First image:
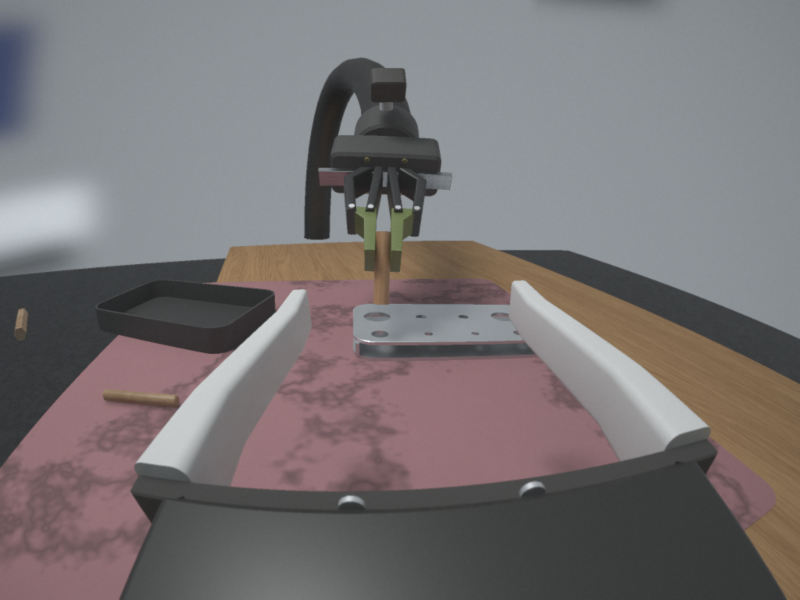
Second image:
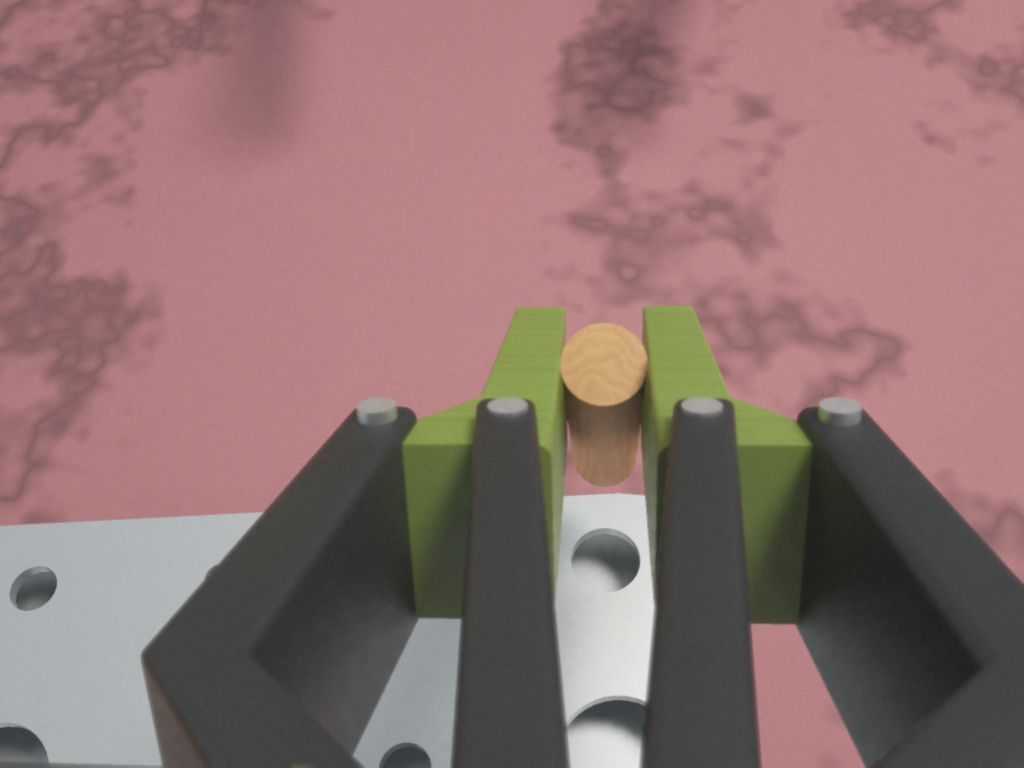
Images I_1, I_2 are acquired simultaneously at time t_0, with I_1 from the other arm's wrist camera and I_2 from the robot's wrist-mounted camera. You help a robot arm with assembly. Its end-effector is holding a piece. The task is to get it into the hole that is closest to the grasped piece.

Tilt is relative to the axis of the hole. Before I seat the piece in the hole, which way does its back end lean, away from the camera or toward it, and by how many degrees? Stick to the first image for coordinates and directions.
Away from the camera, by 16 degrees.

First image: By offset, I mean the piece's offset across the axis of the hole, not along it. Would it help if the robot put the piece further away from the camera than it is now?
Yes

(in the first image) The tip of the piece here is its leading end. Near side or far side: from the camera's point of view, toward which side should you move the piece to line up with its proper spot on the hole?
Far side
